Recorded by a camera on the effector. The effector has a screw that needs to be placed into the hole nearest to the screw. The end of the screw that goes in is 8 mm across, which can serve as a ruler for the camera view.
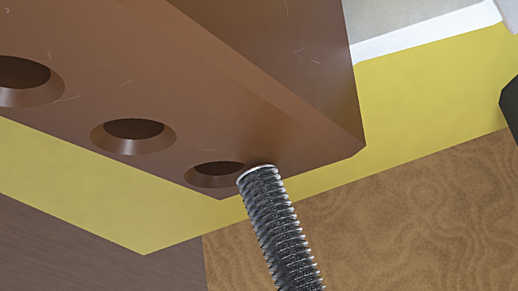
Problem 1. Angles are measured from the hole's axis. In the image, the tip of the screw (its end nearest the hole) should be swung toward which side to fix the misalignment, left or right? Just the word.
right

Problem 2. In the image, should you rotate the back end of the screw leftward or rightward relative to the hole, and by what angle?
Leftward, 16°

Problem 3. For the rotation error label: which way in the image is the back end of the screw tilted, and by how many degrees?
Right, 16°

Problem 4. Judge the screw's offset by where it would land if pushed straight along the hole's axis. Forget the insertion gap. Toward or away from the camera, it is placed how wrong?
Too much toward the camera

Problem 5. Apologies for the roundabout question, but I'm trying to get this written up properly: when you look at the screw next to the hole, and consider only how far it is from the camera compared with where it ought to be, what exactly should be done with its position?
Move it farther from the camera

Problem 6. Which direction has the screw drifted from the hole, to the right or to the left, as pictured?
It has drifted to the right.

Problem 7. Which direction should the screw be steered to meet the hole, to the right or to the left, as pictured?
It should be steered to the left.
